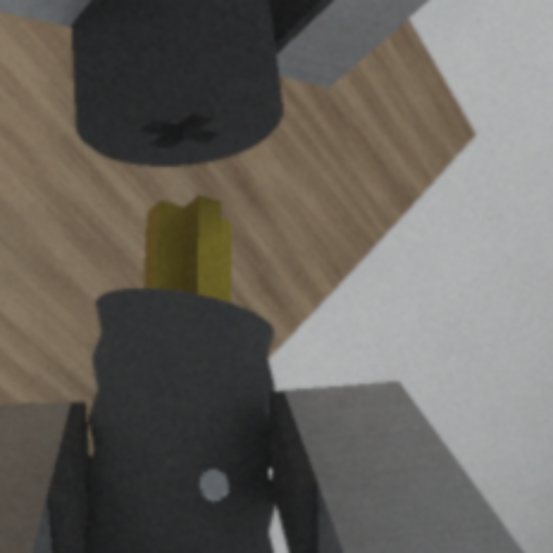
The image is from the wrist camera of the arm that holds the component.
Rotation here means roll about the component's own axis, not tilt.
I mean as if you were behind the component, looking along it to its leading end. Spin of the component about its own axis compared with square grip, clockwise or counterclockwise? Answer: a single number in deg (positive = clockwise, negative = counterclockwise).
30
